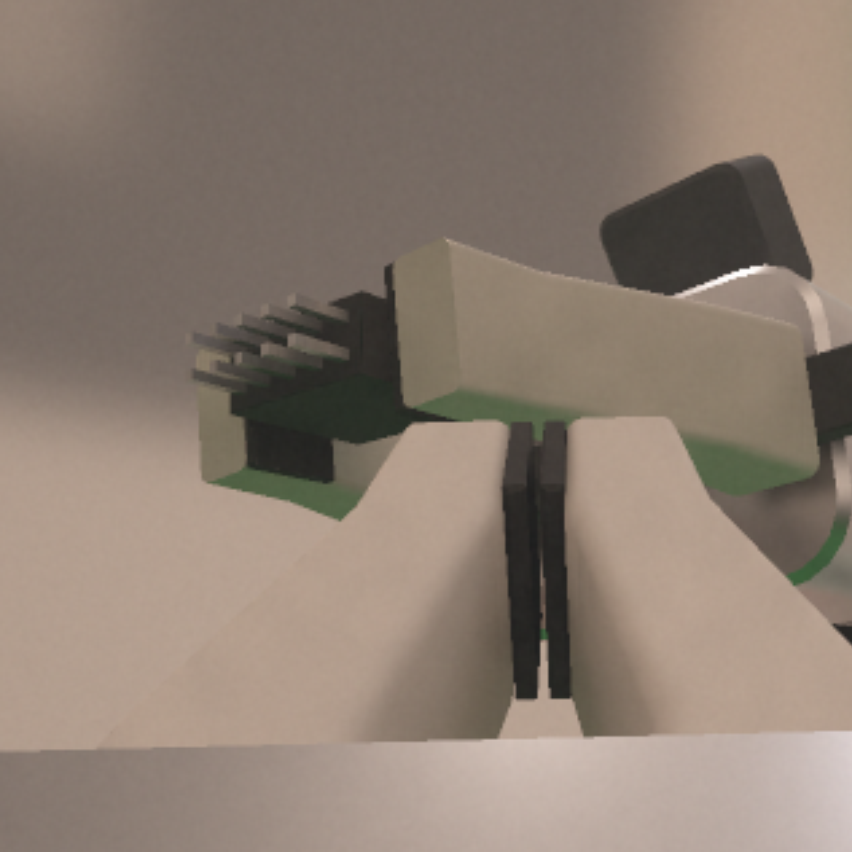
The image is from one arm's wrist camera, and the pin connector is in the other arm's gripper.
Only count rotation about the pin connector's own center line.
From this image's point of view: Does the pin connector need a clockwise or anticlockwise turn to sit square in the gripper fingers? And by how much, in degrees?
Anticlockwise, 4.1°
